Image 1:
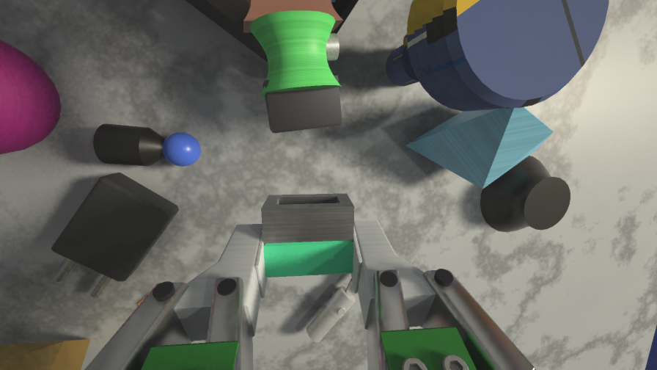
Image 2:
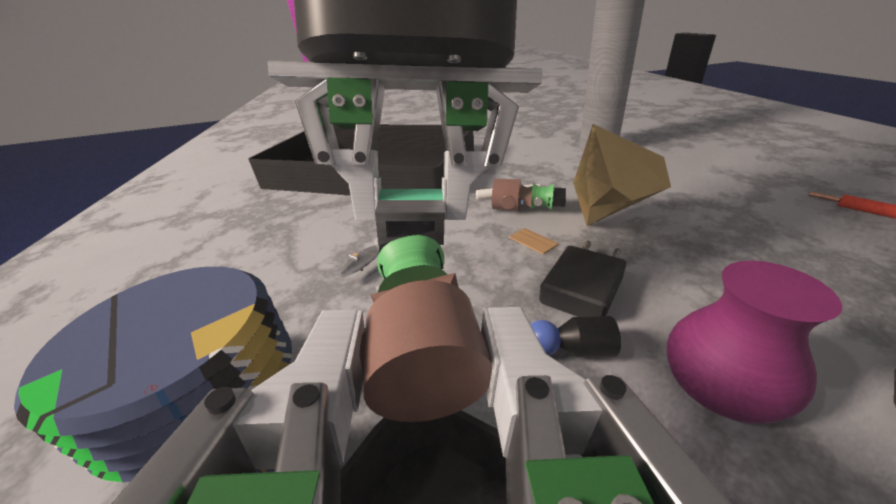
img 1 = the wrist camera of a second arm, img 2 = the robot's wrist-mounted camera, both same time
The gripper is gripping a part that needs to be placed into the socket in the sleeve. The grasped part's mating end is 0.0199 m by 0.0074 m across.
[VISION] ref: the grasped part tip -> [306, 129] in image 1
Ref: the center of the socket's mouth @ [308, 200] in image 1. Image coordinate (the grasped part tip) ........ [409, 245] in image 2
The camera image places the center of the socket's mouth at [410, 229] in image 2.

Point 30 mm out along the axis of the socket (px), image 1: [306, 108]
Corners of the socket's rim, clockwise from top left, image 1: [278, 197], [337, 196], [340, 203], [275, 204]
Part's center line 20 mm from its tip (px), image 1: [296, 54]
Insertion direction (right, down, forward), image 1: [0.00, 0.97, 0.22]
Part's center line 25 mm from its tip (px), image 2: [415, 290]
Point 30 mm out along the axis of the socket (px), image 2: [408, 272]
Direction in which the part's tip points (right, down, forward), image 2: [-0.17, -0.55, 0.82]
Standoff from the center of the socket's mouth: 23.7 mm
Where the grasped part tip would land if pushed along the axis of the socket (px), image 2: [410, 214]
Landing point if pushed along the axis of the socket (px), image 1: [307, 206]
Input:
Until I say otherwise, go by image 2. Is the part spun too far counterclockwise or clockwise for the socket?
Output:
Counterclockwise
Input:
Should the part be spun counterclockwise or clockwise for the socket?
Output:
Clockwise
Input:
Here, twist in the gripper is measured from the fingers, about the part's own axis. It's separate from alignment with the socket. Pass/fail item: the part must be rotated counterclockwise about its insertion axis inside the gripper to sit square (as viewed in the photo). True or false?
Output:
False
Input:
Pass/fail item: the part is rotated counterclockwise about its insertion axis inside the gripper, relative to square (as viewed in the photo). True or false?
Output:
True
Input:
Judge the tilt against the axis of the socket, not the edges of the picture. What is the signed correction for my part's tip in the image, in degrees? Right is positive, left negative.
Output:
6°
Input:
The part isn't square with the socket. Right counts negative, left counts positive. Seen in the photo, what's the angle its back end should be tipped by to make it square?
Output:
6°
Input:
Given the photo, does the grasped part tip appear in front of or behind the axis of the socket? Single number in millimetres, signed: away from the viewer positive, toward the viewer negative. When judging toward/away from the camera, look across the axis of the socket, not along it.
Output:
-7.4
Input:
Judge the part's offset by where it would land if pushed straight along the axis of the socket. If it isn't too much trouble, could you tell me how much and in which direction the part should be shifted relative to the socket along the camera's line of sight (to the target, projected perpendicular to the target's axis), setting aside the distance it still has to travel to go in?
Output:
7.4 mm away from the camera
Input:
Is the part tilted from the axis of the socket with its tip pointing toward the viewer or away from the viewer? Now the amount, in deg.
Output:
2° away
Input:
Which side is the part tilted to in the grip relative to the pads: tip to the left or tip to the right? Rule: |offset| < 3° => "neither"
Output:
Left
